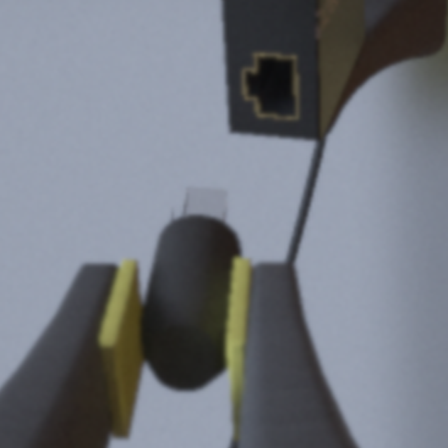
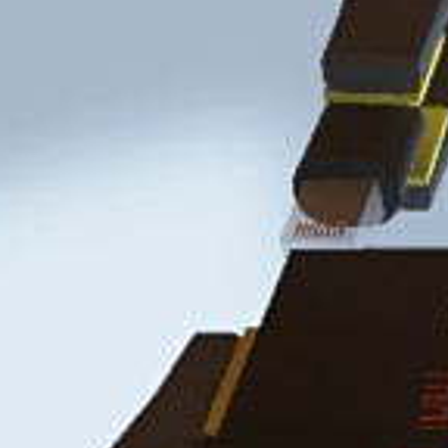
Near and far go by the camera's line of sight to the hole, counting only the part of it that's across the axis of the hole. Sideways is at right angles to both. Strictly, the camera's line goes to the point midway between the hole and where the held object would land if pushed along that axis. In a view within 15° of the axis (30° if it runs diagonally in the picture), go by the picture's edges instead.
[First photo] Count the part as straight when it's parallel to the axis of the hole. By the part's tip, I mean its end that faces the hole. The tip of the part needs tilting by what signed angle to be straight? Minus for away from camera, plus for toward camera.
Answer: +12°

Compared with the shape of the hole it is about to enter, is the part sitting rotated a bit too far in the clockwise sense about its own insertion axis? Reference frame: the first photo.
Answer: Yes

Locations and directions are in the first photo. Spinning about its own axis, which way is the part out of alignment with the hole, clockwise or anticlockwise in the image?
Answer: It's out clockwise.

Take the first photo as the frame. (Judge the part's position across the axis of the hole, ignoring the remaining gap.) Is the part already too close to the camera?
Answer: No

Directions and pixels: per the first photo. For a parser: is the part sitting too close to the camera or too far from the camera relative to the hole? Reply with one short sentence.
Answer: It is too far from the camera.

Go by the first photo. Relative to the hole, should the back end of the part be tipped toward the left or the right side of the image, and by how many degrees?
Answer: Toward the left side, 9 degrees

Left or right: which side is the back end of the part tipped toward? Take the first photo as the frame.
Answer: Right
